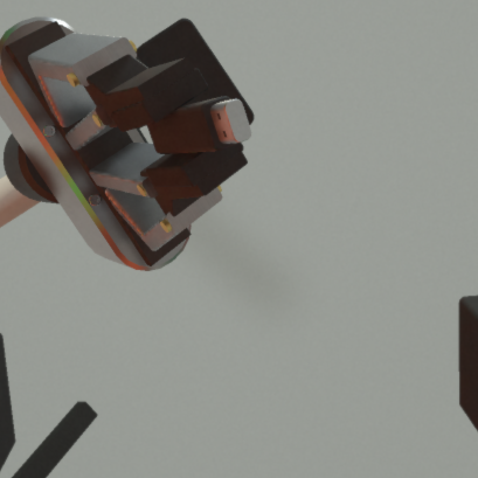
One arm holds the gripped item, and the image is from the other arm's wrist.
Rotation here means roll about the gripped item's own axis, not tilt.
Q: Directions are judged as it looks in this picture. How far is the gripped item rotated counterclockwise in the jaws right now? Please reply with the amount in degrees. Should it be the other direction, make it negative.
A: -13

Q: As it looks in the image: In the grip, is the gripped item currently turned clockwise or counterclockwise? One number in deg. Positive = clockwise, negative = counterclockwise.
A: 13

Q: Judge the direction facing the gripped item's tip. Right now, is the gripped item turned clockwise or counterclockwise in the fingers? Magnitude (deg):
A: clockwise, 13°

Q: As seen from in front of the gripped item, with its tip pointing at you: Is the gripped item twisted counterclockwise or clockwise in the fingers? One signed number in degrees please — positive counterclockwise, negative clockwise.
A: -13
